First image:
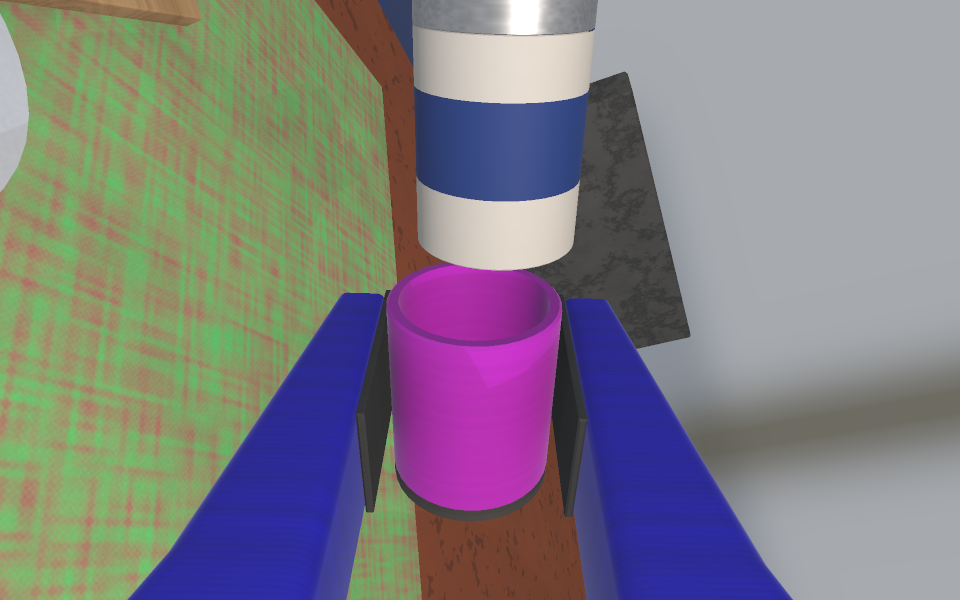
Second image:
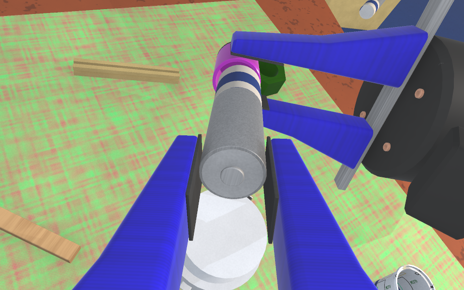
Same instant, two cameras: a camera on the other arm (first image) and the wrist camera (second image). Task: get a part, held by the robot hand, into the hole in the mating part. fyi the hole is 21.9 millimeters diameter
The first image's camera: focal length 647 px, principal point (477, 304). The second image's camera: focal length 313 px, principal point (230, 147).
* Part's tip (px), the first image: (495, 238)
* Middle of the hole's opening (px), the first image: (474, 298)
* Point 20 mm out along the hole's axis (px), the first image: (477, 164)
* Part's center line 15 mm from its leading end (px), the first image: (499, 127)
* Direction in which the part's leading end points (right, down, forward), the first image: [-0.02, 0.87, 0.49]
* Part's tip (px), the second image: (239, 85)
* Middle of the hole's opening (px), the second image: (236, 82)
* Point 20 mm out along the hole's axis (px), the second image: (236, 98)
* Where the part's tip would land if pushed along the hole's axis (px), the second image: (239, 77)
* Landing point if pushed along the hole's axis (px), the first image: (492, 301)
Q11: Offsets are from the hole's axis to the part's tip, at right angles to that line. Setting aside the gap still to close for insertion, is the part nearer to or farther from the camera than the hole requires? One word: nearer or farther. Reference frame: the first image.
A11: nearer
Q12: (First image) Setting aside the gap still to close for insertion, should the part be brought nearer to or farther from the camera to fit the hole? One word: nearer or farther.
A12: farther
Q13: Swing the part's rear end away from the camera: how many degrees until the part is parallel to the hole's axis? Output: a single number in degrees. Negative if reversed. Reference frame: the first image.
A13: -1
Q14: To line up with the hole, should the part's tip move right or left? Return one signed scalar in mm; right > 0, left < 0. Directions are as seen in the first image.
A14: -2.6
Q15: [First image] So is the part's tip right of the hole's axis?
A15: Yes
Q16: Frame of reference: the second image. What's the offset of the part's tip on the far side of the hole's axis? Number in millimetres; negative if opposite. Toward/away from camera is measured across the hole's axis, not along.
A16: -2.4
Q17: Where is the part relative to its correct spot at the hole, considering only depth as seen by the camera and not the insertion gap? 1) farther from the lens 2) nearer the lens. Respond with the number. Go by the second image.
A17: 2
